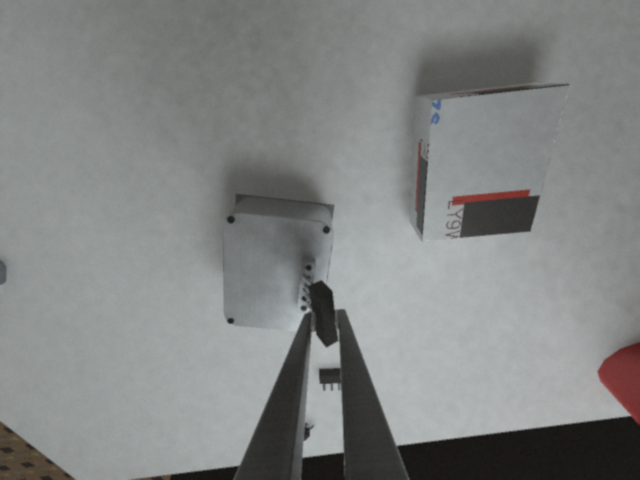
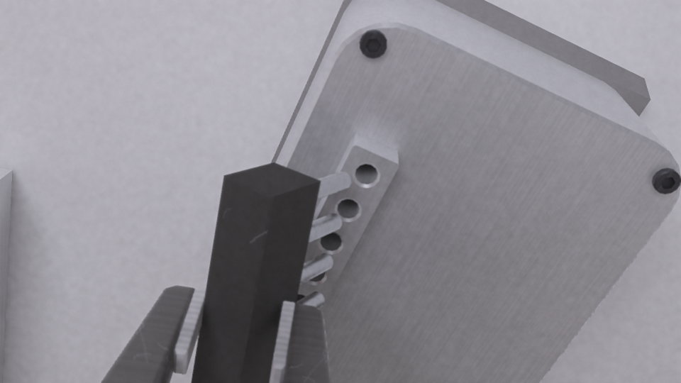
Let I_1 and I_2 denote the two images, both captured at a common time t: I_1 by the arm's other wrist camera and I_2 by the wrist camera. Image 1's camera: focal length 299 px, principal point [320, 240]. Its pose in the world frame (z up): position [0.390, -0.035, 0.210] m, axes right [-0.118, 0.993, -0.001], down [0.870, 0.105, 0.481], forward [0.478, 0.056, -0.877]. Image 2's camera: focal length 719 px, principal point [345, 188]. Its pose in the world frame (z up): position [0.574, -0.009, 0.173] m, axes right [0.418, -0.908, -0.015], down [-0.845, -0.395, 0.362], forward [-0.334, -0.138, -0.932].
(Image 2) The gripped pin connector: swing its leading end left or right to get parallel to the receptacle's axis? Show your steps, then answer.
Leading end at [325, 261]
20 mm back along its center line: [260, 294]
If it were straight, that would be at [315, 328]
The difference has a component of 59.9 px left
At about 6.27 px/mm, that's 59.9 / 6.27 = 9.6 mm
Its back end leans asin(9.6 / 20) = 29° that way, so its leading end points right
So: left
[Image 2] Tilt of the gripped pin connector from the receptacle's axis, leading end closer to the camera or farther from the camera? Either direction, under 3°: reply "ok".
farther
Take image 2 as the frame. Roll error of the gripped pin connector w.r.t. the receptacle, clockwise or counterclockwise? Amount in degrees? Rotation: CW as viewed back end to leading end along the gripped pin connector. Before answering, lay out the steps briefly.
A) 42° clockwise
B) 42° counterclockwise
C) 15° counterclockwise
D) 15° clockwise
Across its leading end, its midline runs from [318, 258] to [332, 264]
Matched to the receptacle, that would run from [319, 256] to [332, 266]
So it's rolled about 15° counterclockwise
So: C
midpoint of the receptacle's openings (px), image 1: [306, 288]
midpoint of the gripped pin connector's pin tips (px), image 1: [306, 294]
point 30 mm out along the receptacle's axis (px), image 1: [304, 316]
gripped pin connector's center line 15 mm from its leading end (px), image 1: [317, 307]
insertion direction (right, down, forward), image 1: [-0.01, -0.40, 0.92]
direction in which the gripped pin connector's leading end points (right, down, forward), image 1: [-0.50, -0.40, 0.77]
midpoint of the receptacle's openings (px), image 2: [330, 242]
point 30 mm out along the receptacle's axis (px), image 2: [316, 341]
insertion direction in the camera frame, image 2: [0.06, -0.44, 0.90]
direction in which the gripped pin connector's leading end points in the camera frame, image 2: [0.50, -0.18, 0.85]
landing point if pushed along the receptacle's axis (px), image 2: [328, 242]
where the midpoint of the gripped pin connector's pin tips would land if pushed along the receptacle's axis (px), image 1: [306, 288]
